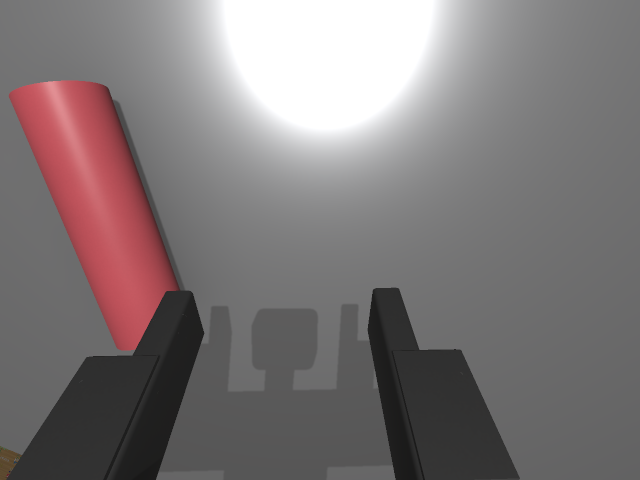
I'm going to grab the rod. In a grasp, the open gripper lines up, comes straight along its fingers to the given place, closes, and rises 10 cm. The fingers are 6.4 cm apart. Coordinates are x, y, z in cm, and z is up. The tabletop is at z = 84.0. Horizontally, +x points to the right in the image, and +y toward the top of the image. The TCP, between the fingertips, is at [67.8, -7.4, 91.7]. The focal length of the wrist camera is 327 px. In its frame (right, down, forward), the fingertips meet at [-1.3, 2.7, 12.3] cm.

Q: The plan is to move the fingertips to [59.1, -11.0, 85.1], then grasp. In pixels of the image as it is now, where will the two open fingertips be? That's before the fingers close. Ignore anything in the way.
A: [92, 319] and [202, 318]

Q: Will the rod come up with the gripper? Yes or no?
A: Yes
